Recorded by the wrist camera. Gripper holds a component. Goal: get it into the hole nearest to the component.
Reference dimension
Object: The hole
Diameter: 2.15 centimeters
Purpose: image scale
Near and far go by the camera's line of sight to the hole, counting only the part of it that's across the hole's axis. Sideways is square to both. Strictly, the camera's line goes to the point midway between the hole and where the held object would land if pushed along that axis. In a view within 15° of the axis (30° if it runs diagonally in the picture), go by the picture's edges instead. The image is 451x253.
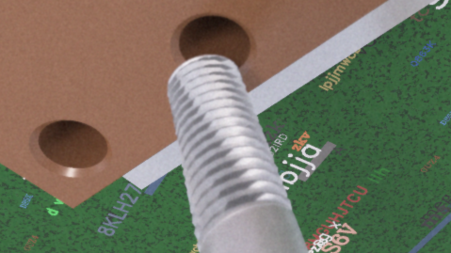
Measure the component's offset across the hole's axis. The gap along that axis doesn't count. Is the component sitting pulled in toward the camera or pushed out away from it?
Pushed out away from the camera, 1 mm.
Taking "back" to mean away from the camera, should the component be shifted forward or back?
forward
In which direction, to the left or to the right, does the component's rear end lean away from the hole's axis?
Right
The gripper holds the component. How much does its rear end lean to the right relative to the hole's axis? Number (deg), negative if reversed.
20.3
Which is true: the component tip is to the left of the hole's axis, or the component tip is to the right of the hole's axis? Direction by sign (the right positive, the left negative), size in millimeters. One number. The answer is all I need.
0
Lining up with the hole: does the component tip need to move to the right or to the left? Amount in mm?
0 mm
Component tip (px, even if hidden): [204, 81]
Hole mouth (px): [214, 49]
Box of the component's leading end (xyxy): [169, 54, 236, 105]
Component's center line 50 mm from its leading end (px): [250, 240]
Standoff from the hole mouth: 15 mm
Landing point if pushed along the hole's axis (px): [212, 51]
